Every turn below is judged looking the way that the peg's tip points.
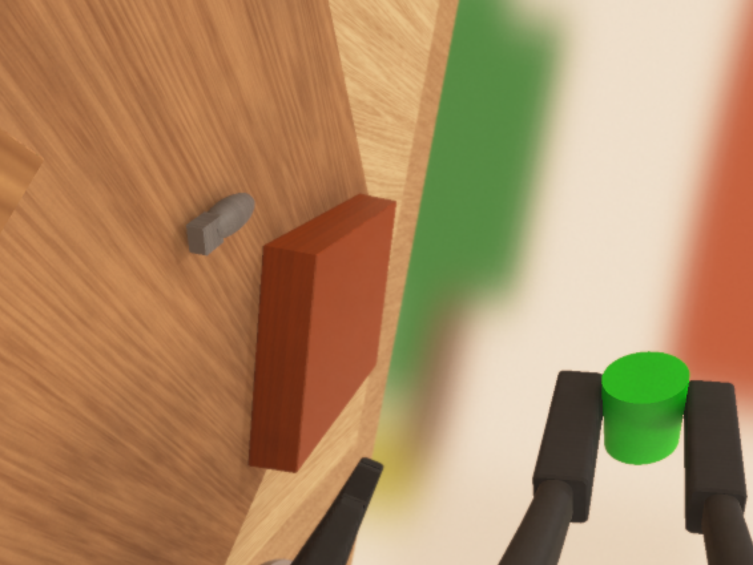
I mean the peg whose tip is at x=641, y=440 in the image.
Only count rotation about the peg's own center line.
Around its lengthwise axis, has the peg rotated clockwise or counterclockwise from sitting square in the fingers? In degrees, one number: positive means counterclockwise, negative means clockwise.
12
